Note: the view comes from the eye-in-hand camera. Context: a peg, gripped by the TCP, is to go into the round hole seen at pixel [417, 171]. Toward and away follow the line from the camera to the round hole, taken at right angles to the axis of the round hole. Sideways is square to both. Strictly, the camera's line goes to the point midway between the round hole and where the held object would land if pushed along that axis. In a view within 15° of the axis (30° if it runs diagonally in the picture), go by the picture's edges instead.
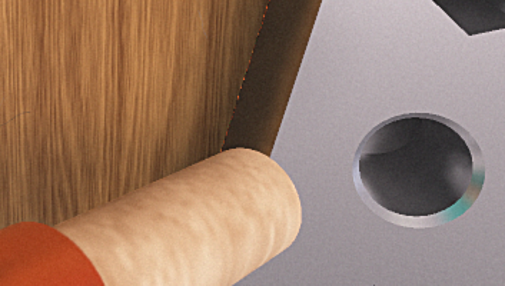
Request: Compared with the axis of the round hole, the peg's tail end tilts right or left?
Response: Left
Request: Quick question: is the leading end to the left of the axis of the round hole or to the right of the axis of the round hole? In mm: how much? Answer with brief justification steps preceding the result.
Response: Leading end at [249, 201], round hole at [417, 171]
Gap along the axis ≈ 19.1 mm
Pushed straight in, it lands at [240, 165]
Its miss has a component of 158.1 px left
Scale that way ≈ 4.17 px/mm
Offset = 158.1 / 4.17 = 37.9 mm
So: 37.9 mm left
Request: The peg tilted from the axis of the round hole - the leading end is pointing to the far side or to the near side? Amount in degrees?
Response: 22 degrees to the far side
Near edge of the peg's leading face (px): [234, 148]
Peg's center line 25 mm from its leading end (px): [192, 232]
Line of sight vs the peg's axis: 33 degrees
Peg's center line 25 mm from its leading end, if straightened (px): [264, 260]
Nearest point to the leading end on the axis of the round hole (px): [445, 208]
